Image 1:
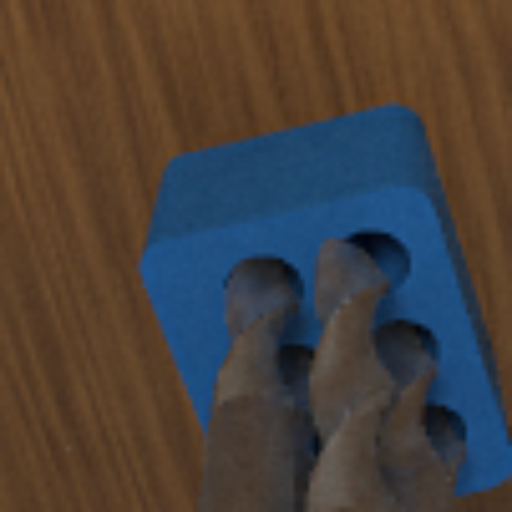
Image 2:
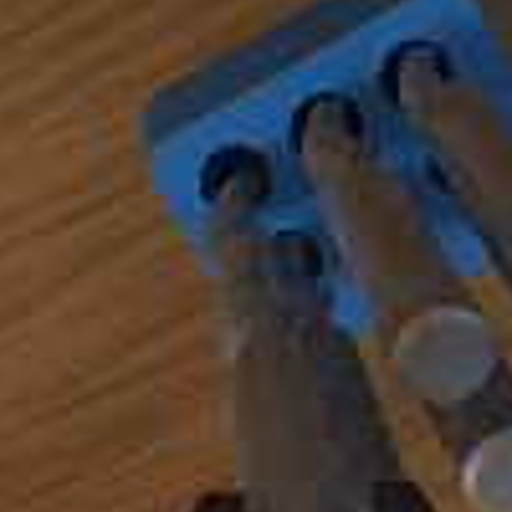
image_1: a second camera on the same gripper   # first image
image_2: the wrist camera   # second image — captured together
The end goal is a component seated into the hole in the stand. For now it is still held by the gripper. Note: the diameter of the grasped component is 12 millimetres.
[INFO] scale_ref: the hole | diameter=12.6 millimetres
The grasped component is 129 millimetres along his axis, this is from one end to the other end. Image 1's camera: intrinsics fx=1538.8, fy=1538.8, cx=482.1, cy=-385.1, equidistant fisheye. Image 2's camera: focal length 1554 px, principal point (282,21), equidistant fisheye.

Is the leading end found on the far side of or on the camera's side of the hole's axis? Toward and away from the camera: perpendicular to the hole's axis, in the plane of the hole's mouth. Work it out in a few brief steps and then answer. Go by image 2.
Image 2: leading end at (232,202), hole at (235,180)
Image 1: leading end at (352,262), hole at (370,264)
Let g be the gap along the axis, d the offset away from image 2's camera, and s the offset to the right in image 2
s ≈ -1.4 mm
In image 2 it looks 3.4 mm out along the axis: 0.3 g + 0.95 d + 0.01 s = 3.4
In image 1 it looks -0.4 mm out along the axis: 0.48 g - 0.03 d + 0.88 s = -0.4
Solving: g = 1.9 mm, d = 3.0 mm
Answer: Far side

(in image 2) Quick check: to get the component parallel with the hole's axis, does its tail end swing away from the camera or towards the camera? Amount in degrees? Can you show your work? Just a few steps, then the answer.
If it were straight, the component would be seen about 18° from end-on
It's seen about 19° from end-on
Its tail end leans 19 - 18 = 1° away from the camera, so its leading end points towards the camera
Answer: Towards, 1°
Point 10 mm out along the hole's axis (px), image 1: (372,295)
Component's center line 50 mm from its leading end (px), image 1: (354,440)
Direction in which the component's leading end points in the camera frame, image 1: [-0.08, -0.07, 0.99]
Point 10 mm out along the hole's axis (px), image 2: (240,198)
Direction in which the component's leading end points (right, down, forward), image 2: [-0.10, -0.20, 0.98]
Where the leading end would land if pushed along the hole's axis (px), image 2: (231,198)
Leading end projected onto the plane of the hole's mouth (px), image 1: (351,256)

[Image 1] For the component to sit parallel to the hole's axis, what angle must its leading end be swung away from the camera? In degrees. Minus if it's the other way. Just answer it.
-1
